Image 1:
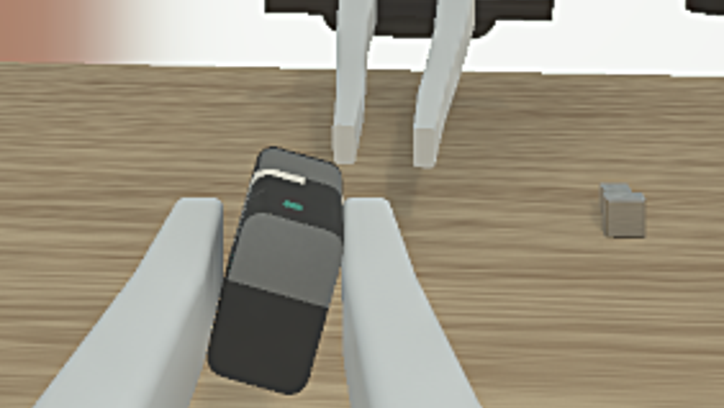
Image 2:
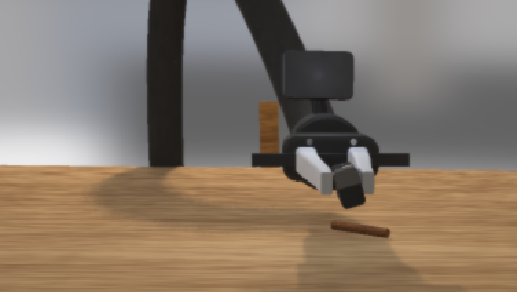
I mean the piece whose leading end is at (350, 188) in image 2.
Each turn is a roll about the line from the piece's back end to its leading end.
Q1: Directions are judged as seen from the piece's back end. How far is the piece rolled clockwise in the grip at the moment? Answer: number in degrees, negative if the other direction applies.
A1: 16

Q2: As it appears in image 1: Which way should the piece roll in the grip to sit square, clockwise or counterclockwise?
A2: counterclockwise
